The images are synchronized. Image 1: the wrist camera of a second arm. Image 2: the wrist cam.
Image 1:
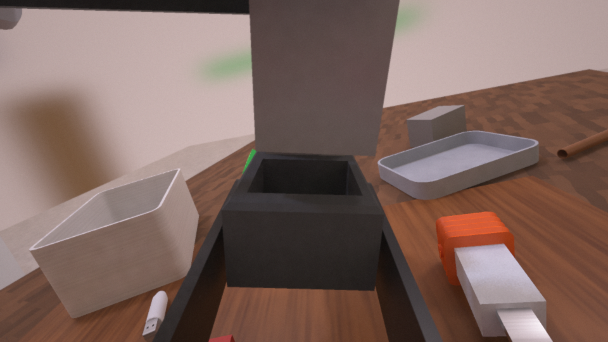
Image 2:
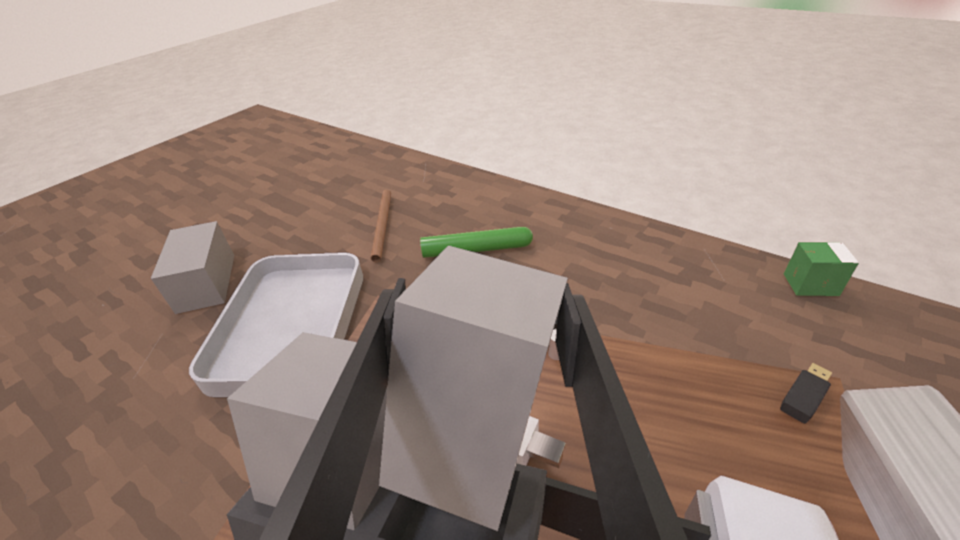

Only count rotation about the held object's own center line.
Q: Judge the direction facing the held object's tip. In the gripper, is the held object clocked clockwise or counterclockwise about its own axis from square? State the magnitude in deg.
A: 15.4 deg counterclockwise

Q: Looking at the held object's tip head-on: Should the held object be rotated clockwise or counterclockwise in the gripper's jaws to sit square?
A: clockwise

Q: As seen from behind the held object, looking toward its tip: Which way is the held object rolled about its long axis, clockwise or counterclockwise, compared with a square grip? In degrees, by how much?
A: 15.4 deg clockwise

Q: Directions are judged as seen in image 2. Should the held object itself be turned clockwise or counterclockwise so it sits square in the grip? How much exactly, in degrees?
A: 15.4 deg counterclockwise
